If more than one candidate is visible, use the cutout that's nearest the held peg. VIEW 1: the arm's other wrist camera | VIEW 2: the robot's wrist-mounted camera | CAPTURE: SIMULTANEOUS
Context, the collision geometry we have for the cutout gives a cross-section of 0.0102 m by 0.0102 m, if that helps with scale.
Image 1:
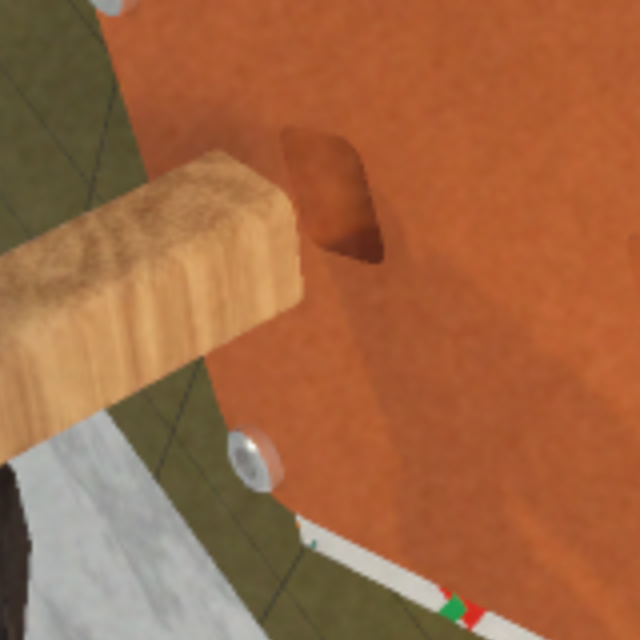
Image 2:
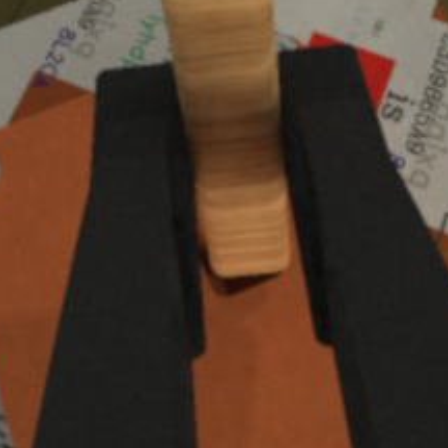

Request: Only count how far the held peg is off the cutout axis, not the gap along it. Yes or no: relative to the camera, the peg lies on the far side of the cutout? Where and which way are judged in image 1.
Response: No

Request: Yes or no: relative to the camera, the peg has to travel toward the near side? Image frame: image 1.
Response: No

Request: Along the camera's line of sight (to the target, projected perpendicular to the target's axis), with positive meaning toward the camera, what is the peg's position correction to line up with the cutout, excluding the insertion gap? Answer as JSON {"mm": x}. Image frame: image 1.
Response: {"mm": -1.6}

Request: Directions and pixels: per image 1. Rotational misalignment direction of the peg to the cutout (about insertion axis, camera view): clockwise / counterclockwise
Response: clockwise

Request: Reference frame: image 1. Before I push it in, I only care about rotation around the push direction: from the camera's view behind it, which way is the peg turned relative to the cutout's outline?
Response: Clockwise
